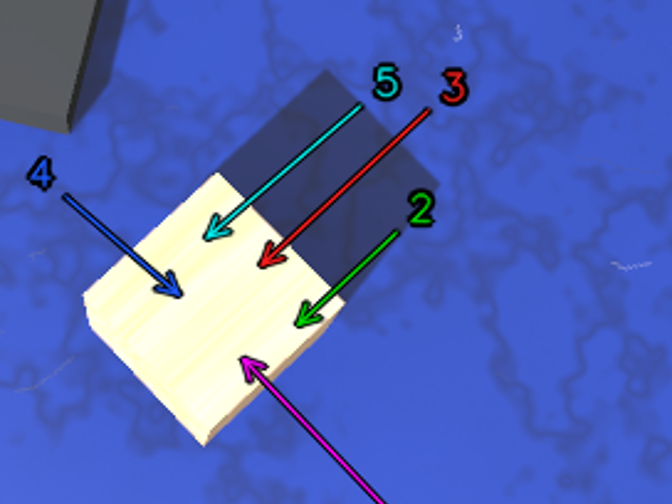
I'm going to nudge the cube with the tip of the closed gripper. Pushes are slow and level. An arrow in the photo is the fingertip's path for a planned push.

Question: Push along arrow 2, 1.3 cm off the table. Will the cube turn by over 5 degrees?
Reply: Yes
